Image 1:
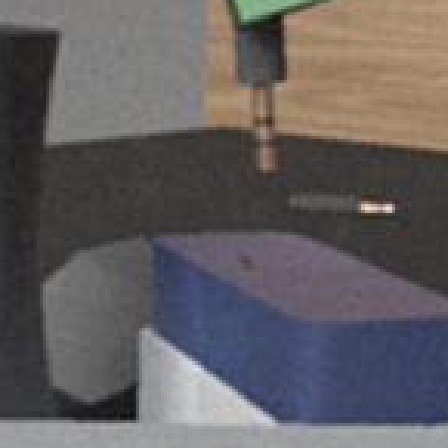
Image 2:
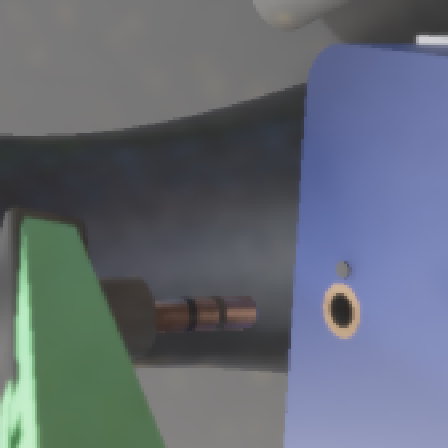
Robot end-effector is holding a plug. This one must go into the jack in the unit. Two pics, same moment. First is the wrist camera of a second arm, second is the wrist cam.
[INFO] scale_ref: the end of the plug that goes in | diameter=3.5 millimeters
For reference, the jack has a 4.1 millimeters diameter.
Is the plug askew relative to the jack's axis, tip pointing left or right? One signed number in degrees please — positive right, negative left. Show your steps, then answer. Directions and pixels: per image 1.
Tip at [267, 172]
20 mm back along its center line: [259, 44]
If it were straight, that would be at [271, 44]
The difference has a component of 12.1 px left
At about 6.35 px/mm, that's 12.1 / 6.35 = 1.9 mm
Its tail end leans asin(1.9 / 20) = 5° that way, so its tip points right
Final answer: 5
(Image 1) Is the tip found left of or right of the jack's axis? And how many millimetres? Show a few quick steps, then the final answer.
Tip at [267, 172], jack at [254, 267]
Gap along the axis ≈ 15.1 mm
Pushed straight in, it lands at [263, 264]
Its miss has a component of 8.9 px right
Scale that way ≈ 6.1 px/mm
Offset = 8.9 / 6.1 = 1.5 mm
Final answer: Right, 1.5 mm
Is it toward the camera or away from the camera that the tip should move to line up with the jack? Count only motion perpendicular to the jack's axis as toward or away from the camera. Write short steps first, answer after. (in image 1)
Image 1: tip at [267, 172], jack at [254, 267]
Image 2: tip at [251, 311], jack at [341, 310]
Let g be the gap along the axis, d the offset away from image 1's camera, and s the offset to the right in image 1
s ≈ 1.5 mm
In image 1 it looks 15.4 mm out along the axis: 0.98 g + 0.19 d = 15.4
In image 2 it looks -1.2 mm across the axis (down is positive): -0.74 d + 0.67 s = -1.2
Solving: g = 15.1 mm, d = 3.0 mm
Final answer: Toward
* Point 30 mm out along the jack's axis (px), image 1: [261, 78]
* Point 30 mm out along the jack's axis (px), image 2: [120, 339]
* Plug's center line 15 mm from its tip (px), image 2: [128, 317]
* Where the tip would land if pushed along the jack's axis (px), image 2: [357, 298]
